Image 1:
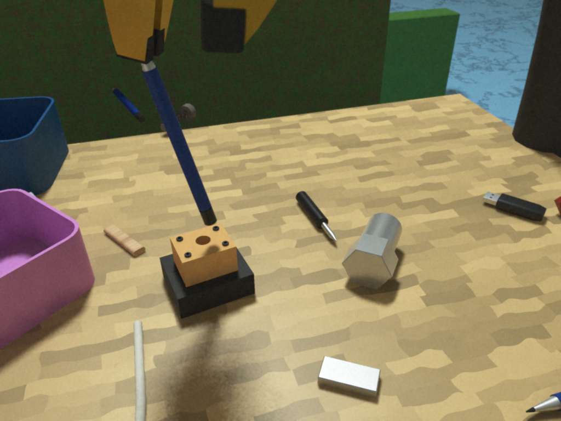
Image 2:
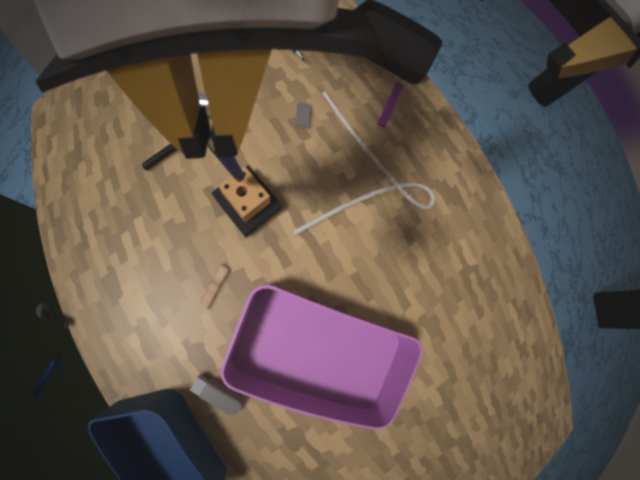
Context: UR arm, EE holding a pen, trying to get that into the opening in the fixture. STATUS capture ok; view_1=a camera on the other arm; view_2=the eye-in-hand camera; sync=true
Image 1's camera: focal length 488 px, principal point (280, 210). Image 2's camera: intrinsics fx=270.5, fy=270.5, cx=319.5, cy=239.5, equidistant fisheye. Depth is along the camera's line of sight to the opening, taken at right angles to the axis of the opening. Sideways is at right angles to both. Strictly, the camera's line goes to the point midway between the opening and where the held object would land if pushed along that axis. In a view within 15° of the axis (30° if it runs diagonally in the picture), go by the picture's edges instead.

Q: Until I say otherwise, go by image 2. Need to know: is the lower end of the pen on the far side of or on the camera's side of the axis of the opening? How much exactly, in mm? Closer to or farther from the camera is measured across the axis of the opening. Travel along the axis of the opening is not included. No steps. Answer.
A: 7.0 mm to the far side

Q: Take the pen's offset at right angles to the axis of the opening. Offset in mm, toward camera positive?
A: -7.0 mm

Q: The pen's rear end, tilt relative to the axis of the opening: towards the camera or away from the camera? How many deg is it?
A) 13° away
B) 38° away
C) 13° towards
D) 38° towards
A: C

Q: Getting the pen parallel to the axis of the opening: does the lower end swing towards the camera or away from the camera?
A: towards
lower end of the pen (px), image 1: (211, 222)
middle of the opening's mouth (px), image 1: (203, 240)
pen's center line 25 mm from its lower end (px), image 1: (198, 191)
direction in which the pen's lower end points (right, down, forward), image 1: [0.25, 0.82, 0.52]
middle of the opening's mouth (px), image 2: (241, 191)
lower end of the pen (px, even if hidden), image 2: (239, 177)
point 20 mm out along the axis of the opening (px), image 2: (239, 183)
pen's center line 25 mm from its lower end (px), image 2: (236, 172)
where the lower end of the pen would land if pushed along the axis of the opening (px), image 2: (241, 183)
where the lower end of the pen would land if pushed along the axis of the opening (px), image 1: (213, 241)

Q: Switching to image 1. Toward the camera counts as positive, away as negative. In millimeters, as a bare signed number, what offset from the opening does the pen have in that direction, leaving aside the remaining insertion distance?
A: 2.7

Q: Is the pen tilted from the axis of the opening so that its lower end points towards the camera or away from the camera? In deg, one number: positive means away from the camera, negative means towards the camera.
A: -5
